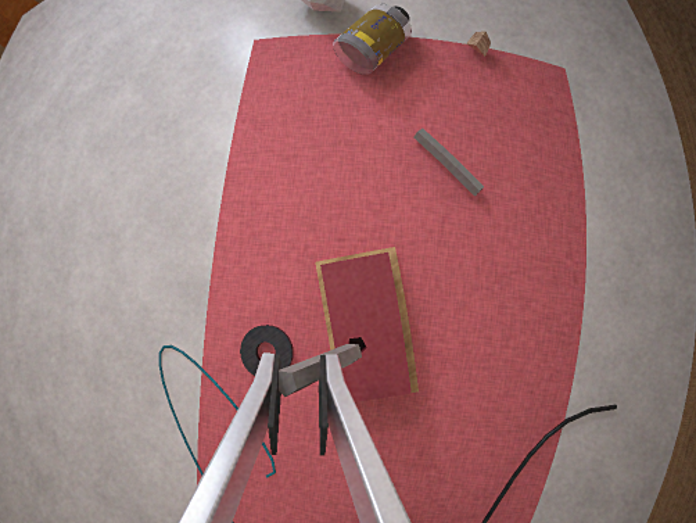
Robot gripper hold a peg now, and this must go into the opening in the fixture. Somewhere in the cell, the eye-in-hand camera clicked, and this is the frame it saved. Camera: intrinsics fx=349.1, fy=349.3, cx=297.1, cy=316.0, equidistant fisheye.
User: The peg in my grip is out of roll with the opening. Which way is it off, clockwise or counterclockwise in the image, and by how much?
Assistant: Clockwise, by 10°.
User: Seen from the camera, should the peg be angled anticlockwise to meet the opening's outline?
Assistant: Yes
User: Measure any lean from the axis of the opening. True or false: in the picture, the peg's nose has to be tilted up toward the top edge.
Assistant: False
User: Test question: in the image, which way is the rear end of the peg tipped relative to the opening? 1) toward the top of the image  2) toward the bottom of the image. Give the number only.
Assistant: 2
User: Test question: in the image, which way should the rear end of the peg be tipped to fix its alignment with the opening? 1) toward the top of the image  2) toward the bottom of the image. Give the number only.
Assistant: 1
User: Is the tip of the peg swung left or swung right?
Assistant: It's swung right.
